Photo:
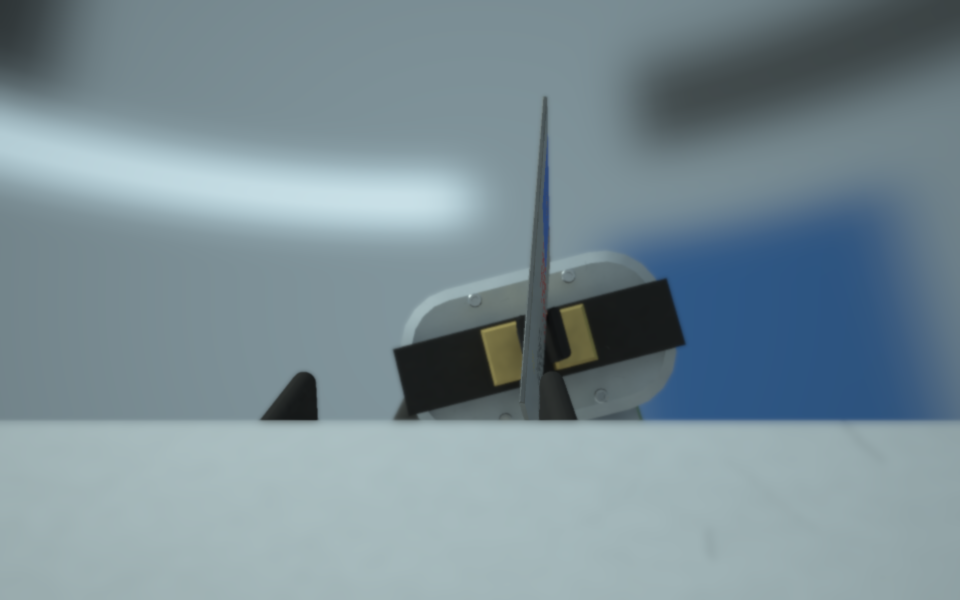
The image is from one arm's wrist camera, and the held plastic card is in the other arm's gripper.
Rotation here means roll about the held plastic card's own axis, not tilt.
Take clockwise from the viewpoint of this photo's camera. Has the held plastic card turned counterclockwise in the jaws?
no
